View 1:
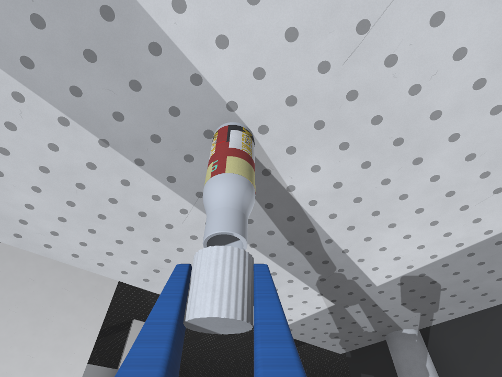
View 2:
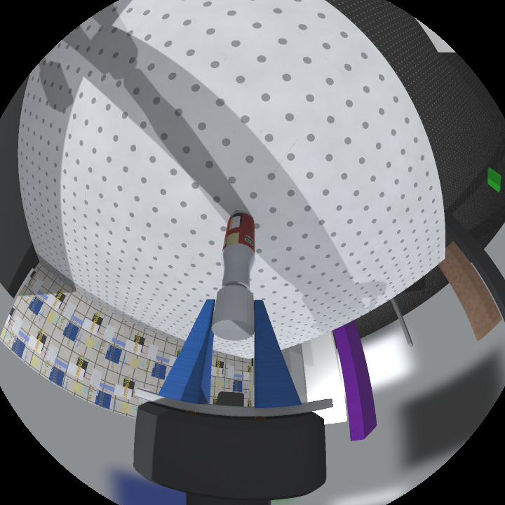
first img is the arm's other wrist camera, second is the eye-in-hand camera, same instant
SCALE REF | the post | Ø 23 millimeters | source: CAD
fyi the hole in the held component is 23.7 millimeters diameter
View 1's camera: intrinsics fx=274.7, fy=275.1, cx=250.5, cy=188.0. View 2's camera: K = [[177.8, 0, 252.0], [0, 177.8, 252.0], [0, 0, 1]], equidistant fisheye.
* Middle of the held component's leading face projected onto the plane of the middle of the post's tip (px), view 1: (225, 245)
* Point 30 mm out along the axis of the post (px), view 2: (233, 323)
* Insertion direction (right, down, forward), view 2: [0.00, -0.68, 0.73]
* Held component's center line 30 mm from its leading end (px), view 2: (232, 331)
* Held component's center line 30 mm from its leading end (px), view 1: (218, 326)
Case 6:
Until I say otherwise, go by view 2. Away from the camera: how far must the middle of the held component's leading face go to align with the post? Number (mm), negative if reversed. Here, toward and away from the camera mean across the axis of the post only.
0.0
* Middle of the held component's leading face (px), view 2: (234, 298)
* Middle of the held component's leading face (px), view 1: (224, 259)
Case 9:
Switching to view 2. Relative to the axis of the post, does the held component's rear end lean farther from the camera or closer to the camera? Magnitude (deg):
Closer, 8°
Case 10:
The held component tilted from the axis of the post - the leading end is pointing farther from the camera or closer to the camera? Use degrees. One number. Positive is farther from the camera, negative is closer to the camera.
8
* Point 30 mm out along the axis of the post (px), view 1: (220, 303)
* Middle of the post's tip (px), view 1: (225, 245)
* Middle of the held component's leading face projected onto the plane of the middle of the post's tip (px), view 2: (235, 289)
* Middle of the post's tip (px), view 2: (235, 289)
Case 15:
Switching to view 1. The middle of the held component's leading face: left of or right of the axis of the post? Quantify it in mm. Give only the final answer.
Right, 0.1 mm
